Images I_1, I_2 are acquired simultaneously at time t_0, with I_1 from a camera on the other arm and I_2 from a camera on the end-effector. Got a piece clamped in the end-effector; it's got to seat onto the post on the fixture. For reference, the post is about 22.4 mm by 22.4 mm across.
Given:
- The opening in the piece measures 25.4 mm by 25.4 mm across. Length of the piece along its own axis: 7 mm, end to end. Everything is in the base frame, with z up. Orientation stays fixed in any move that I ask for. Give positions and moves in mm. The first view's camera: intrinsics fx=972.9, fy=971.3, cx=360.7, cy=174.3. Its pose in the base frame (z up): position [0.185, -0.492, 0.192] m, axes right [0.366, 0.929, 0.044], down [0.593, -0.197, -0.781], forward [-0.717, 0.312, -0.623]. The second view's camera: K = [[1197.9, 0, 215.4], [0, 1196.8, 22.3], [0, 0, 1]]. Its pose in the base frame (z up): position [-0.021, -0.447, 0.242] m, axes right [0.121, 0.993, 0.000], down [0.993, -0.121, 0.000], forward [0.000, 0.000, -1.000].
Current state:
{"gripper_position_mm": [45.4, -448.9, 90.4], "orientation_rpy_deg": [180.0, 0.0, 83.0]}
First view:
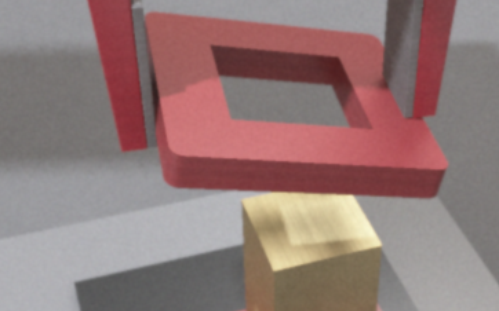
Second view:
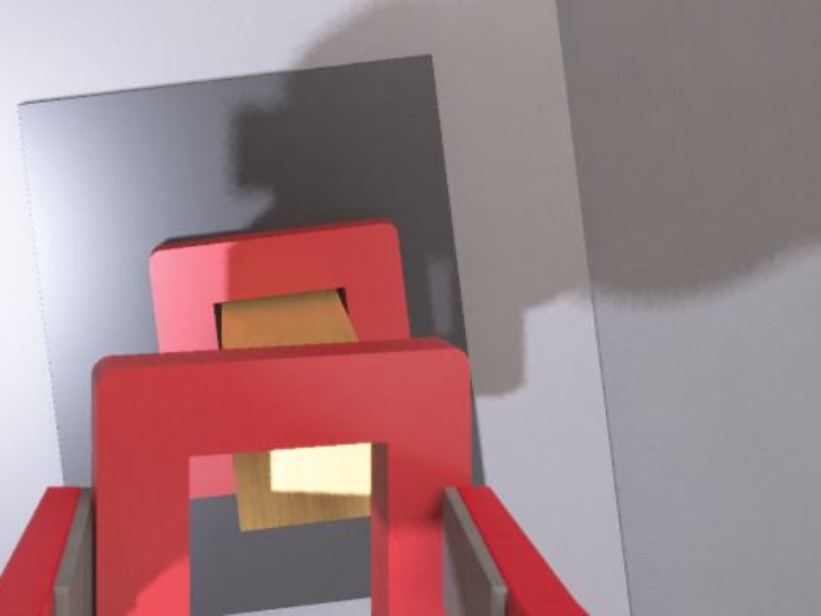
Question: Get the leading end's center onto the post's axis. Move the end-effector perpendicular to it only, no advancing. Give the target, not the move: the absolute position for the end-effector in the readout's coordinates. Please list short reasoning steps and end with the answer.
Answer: Now at [45.4, -448.9, 90.4]
Move by [-0.2, 5.8, 0.0]
x: 45.4 - 0.2 = 45.2
y: -448.9 + 5.8 = -443.1
z: 90.4 + 0.0 = 90.4
Answer: [45.2, -443.1, 90.4]
